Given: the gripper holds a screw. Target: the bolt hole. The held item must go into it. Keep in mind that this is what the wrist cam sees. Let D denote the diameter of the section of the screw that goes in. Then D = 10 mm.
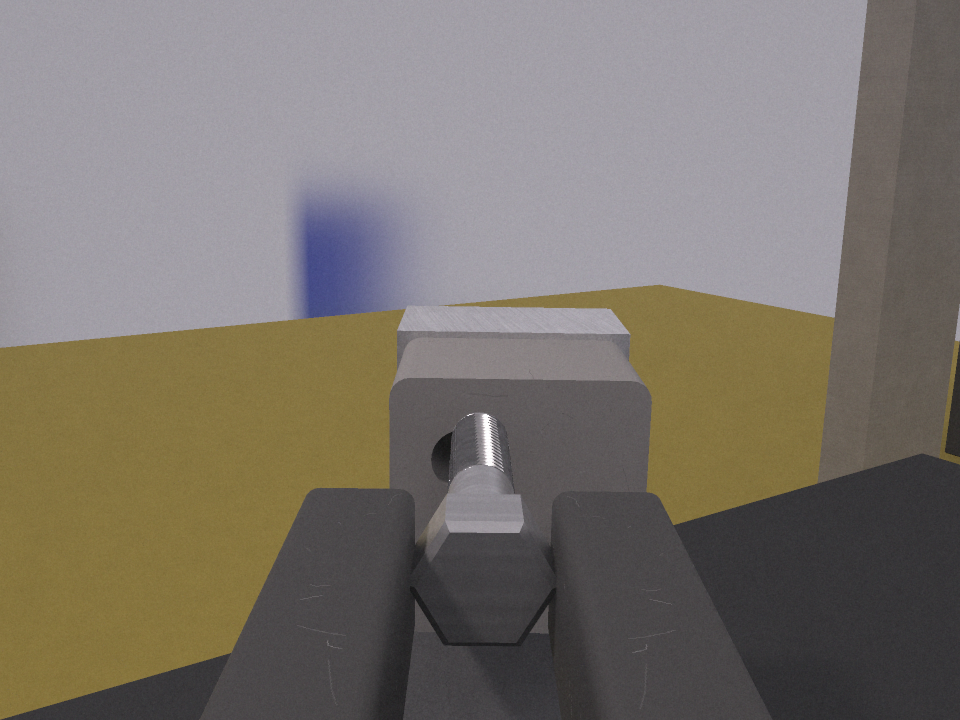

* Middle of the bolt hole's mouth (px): (462, 460)
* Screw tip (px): (479, 438)
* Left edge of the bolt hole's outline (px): (431, 459)
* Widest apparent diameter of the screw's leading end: 55 px
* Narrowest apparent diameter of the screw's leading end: 52 px
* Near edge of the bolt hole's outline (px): (463, 430)
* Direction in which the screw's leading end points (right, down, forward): [-0.01, -0.22, 0.98]
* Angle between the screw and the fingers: 1°
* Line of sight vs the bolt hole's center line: 19°
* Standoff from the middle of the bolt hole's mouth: 8.2 mm
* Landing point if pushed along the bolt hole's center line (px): (479, 424)
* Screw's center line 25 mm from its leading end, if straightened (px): (479, 490)

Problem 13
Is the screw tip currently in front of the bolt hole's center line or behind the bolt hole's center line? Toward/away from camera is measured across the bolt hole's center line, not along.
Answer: In front

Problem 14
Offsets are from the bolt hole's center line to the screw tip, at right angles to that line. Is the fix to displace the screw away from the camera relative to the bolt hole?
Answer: Yes

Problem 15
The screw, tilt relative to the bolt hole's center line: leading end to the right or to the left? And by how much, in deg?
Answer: 0°

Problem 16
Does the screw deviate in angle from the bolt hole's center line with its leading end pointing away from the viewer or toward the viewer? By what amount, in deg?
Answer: 1° away
